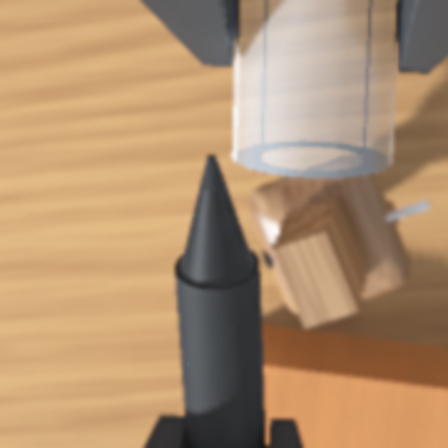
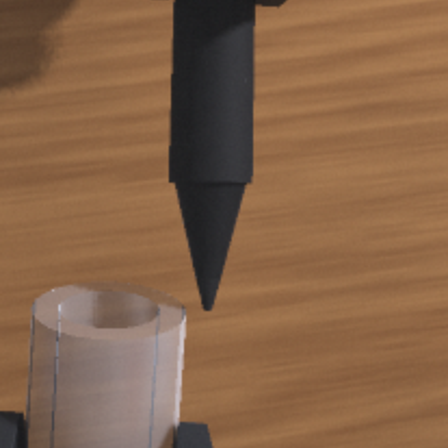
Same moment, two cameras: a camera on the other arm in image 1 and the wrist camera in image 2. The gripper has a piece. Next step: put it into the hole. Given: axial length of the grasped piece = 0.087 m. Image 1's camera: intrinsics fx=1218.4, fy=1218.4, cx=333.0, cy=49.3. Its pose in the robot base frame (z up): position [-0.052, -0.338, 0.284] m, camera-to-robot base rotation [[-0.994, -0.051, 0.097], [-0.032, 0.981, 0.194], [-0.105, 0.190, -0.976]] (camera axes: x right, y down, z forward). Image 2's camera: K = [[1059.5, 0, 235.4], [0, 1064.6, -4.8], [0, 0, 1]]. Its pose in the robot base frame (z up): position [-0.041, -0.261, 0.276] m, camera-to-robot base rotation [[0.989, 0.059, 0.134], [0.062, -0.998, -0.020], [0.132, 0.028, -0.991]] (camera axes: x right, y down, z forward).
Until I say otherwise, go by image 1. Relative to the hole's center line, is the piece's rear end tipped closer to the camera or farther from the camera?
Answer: Farther
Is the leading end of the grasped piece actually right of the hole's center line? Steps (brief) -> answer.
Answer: Leading end at [211, 155], hole at [312, 158]
Gap along the axis ≈ 0.3 mm
Pushed straight in, it lands at [211, 153]
Its miss has a component of 101.2 px left
Scale that way ≈ 8.95 px/mm
Offset = 101.2 / 8.95 = 11.3 mm
So: No
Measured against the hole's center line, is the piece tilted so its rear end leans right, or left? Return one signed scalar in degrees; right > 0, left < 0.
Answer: 3
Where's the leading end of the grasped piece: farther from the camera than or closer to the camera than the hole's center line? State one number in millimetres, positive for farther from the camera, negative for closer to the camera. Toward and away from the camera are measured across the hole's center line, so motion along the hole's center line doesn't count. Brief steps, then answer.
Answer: Image 1: leading end at [211, 155], hole at [312, 158]
Image 2: leading end at [207, 310], hole at [109, 308]
Let g be the gap along the axis, d the offset away from image 1's camera, and s the offset to the right in image 1
s ≈ -11.3 mm
In image 1 it looks 0.1 mm out along the axis: 0.97 g - 0.23 d - 0.01 s = 0.1
In image 2 it looks 0.2 mm out along the axis: 0.93 g + 0.36 d + 0.04 s = 0.2
Solving: g = 0.3 mm, d = 1.1 mm
So: 1.1
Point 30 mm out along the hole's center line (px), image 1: [303, 413]
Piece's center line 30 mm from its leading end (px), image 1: [223, 371]
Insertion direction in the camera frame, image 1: [0.04, -0.99, -0.14]
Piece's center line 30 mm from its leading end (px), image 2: [213, 54]
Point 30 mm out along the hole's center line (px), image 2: [125, 50]
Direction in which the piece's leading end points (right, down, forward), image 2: [-0.02, 0.98, -0.20]
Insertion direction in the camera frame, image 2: [-0.07, 0.99, 0.08]
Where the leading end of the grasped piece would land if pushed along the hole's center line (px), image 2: [207, 312]
